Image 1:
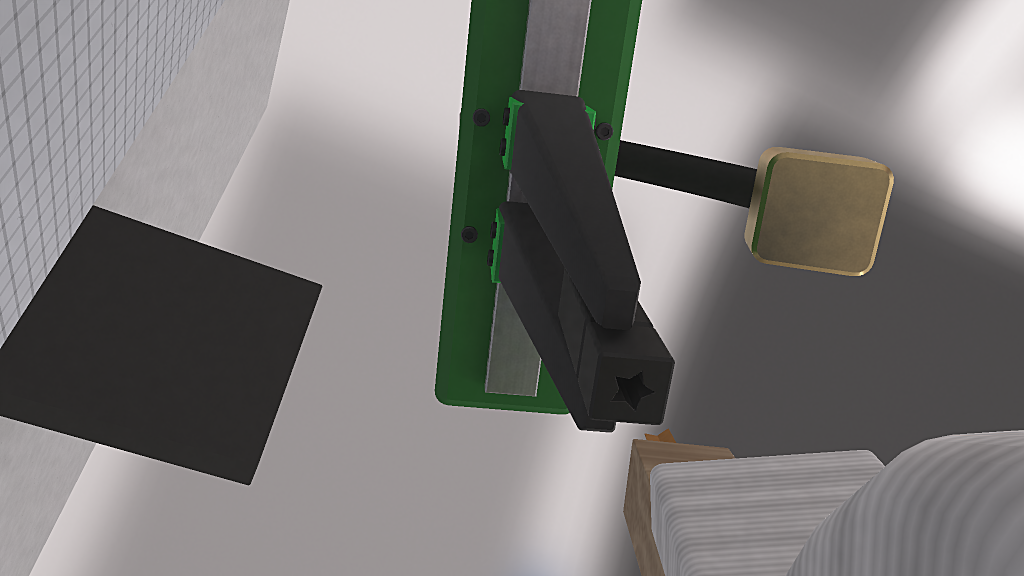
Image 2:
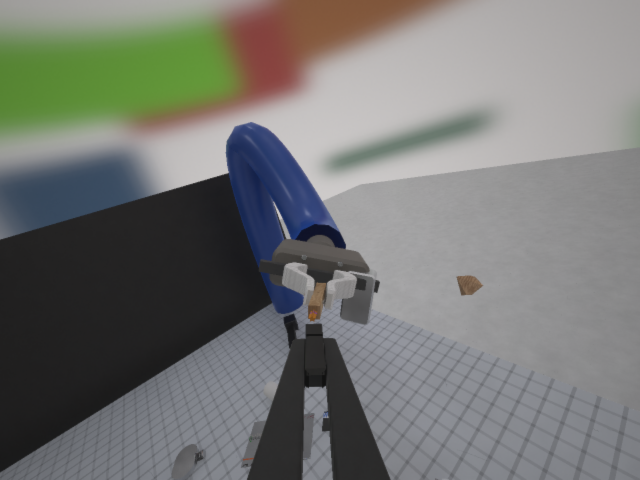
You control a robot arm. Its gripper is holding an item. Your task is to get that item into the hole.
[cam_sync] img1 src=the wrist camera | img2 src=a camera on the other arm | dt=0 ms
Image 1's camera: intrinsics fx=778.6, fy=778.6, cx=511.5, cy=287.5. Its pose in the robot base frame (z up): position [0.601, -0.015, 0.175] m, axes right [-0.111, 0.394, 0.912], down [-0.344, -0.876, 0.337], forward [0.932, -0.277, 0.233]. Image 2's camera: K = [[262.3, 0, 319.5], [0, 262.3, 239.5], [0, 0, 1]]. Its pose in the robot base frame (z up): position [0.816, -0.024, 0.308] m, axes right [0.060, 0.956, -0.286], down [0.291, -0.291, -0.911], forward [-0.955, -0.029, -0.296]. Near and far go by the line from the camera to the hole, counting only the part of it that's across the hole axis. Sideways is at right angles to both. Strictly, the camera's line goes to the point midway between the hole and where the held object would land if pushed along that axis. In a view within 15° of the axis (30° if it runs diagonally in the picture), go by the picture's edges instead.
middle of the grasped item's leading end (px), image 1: (658, 445)
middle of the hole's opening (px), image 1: (631, 390)
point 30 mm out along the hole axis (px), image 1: (698, 541)
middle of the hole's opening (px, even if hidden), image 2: (313, 330)
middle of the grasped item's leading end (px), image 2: (312, 319)
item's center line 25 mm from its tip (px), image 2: (316, 303)
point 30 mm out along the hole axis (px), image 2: (313, 306)
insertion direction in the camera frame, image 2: [0.04, 0.23, -0.97]
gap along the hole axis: 11.6 mm
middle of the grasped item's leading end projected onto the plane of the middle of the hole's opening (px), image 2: (312, 329)
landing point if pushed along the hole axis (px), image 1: (637, 398)

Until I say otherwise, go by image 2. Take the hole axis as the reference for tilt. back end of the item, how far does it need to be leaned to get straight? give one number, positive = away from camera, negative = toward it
-5°

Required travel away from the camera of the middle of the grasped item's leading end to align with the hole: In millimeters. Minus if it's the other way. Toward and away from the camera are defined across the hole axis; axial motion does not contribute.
0.9

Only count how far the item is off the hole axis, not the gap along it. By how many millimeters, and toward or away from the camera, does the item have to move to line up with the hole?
0.9 mm away from the camera.

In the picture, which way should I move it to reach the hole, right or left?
right

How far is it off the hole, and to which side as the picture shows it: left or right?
1.0 mm to the left

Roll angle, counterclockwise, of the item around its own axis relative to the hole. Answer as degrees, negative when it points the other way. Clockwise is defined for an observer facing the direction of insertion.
1

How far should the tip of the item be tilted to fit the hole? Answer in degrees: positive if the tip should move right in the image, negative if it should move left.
+8°
